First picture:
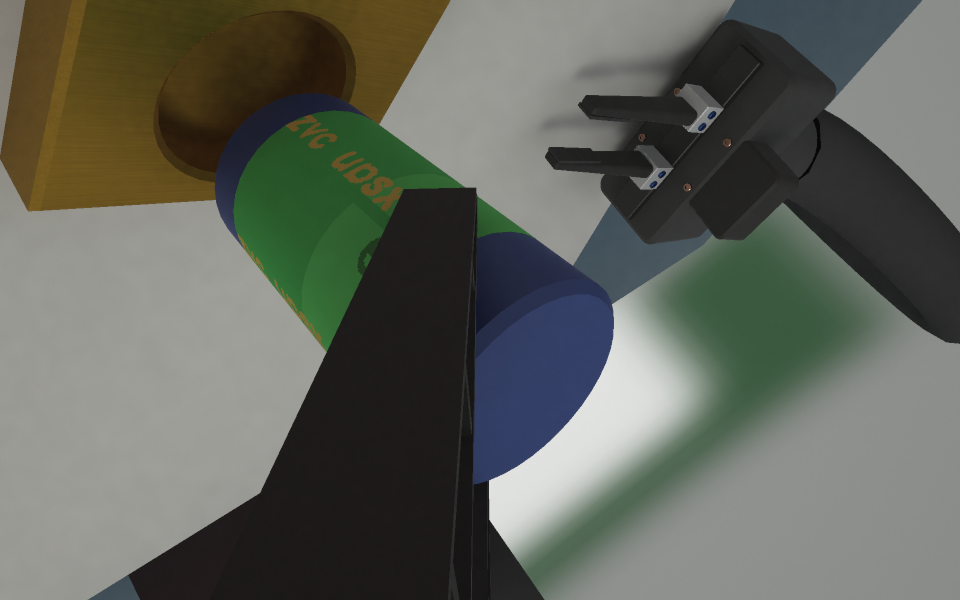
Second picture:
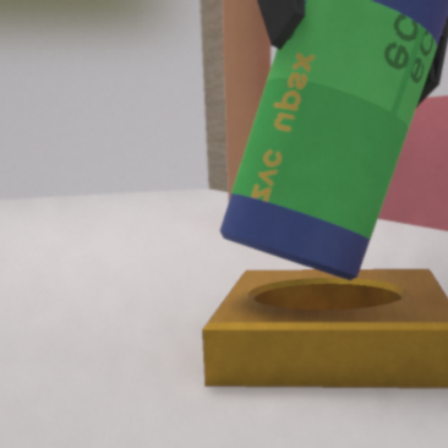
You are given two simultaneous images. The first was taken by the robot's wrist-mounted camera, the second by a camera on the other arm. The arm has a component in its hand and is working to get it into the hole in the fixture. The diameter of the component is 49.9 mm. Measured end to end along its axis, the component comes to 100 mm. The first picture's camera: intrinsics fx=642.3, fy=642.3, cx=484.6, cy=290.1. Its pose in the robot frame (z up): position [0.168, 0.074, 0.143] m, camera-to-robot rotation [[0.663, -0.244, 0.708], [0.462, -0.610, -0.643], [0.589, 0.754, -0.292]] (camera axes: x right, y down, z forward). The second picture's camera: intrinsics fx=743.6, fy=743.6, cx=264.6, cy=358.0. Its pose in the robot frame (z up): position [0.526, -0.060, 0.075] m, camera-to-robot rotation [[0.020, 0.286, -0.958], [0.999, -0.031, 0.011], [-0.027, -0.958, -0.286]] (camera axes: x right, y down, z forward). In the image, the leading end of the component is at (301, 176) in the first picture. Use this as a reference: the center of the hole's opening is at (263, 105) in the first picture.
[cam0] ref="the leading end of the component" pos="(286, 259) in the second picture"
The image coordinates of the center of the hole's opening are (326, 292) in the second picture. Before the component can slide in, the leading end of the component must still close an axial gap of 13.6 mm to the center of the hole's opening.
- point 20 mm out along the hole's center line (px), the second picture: (326, 236)
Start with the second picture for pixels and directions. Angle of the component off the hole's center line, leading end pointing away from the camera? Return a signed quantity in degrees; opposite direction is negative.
-10.0
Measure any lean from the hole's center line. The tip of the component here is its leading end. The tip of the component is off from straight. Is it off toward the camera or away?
toward
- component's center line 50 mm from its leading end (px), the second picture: (333, 117)
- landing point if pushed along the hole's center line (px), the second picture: (287, 298)
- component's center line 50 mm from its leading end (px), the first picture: (393, 264)
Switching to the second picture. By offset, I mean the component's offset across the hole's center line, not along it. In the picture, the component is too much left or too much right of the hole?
Too much left
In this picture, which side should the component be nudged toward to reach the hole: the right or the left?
It should be nudged toward the right.
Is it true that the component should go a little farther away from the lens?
Yes
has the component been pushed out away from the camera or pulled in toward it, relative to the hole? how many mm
pulled in toward the camera, 9.5 mm
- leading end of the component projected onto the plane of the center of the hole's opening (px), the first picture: (277, 144)
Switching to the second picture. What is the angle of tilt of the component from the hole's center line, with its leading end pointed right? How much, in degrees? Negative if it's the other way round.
-19.3
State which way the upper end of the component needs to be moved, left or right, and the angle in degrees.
Left, 19.3 degrees
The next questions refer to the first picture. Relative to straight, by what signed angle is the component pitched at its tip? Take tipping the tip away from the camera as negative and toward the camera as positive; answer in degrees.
-20.6°
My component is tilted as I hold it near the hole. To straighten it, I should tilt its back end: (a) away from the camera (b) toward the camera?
a
